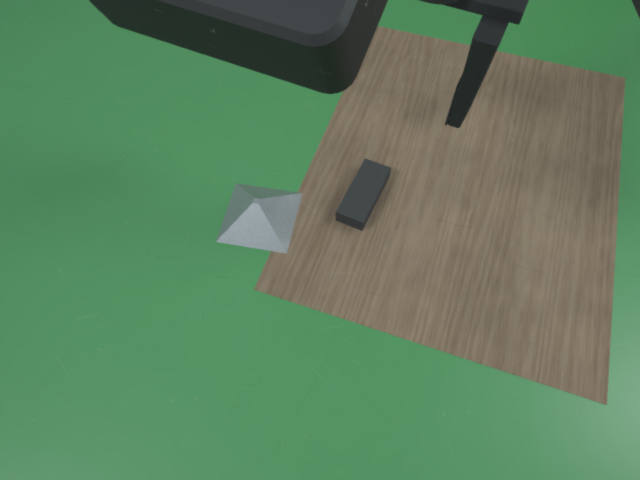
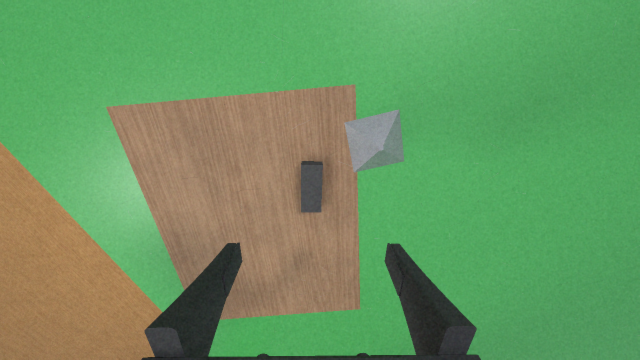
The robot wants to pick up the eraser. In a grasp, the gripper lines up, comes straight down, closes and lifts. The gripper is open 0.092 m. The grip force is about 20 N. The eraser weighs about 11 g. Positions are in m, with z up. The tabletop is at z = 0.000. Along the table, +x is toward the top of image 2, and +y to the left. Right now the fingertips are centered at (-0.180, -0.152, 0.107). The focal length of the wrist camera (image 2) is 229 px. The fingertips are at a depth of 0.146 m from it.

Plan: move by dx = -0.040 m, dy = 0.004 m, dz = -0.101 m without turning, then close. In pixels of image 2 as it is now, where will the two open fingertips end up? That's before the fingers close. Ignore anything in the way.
(269, 218) and (352, 219)

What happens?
The fingers miss it, and close on air.

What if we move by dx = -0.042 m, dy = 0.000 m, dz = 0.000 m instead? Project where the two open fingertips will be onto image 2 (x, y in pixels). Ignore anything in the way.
(249, 299) and (379, 298)

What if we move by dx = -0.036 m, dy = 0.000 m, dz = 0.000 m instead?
(248, 293) and (380, 293)

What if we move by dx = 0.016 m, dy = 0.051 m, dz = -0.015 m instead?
(167, 217) and (306, 218)

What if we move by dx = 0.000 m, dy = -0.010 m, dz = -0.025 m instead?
(265, 228) and (390, 228)

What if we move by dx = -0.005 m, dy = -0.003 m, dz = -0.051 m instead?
(264, 216) and (372, 216)

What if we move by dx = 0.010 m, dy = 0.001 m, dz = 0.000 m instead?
(236, 239) and (385, 239)

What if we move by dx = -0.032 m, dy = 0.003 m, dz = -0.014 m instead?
(247, 273) and (371, 273)

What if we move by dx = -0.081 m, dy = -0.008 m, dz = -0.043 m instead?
(275, 290) and (372, 289)
